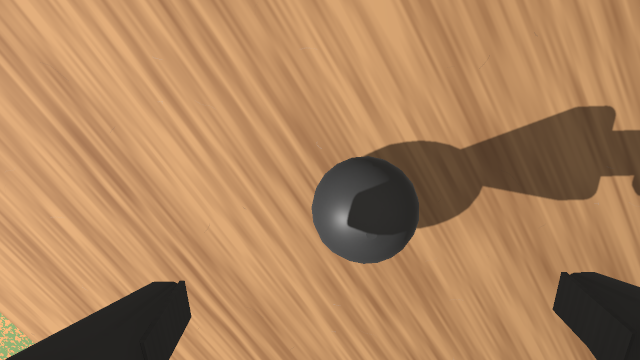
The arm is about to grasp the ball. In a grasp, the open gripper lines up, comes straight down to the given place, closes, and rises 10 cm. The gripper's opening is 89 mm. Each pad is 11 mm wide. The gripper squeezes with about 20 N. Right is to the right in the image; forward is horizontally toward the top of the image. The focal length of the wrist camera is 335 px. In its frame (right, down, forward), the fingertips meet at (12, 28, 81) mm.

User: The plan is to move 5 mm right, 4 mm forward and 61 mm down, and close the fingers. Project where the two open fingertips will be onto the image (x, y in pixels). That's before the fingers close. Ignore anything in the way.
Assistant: (254, 194) and (471, 188)

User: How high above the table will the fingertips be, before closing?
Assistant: 25 mm

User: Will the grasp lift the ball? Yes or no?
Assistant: Yes

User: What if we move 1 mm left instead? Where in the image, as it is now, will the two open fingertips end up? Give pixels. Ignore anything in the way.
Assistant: (186, 298) and (553, 290)
